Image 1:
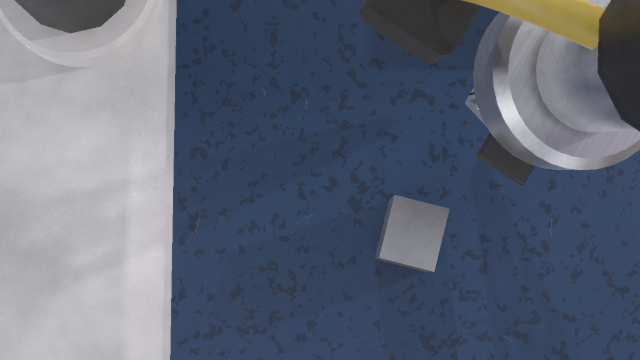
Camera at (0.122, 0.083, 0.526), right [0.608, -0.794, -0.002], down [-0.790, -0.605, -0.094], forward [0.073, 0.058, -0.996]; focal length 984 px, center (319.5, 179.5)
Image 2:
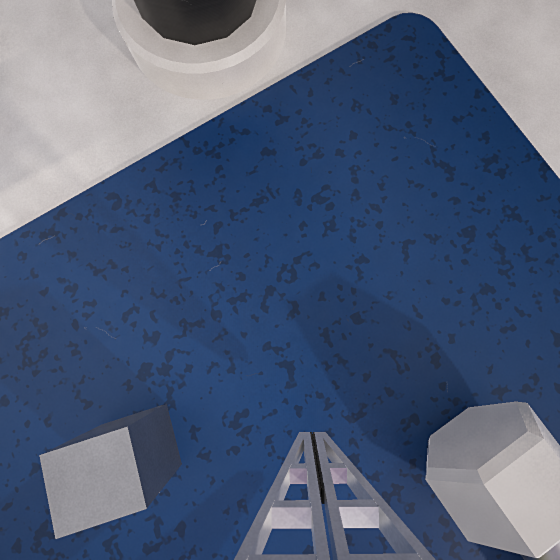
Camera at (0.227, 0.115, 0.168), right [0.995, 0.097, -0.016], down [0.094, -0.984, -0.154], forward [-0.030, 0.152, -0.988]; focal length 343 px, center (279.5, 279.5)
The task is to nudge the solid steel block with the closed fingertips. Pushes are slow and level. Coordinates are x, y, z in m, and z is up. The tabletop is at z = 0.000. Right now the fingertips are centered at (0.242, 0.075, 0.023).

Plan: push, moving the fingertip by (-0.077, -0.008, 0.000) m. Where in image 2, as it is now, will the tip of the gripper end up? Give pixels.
(120, 437)

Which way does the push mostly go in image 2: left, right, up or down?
left

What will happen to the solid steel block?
It slides, and turns counterclockwise by about 20° (seen from above).

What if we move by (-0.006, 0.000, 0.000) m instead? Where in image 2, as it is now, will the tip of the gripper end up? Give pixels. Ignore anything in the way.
(297, 436)
